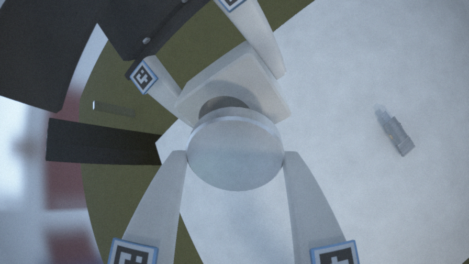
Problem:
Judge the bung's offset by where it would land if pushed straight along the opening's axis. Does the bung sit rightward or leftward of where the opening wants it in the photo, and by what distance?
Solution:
Rightward, 6.9 mm
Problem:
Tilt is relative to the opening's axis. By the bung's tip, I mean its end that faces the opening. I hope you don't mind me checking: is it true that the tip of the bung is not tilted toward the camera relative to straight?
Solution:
Yes
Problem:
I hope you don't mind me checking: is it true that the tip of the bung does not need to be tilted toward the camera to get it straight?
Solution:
No
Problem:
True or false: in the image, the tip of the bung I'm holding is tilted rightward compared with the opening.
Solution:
True
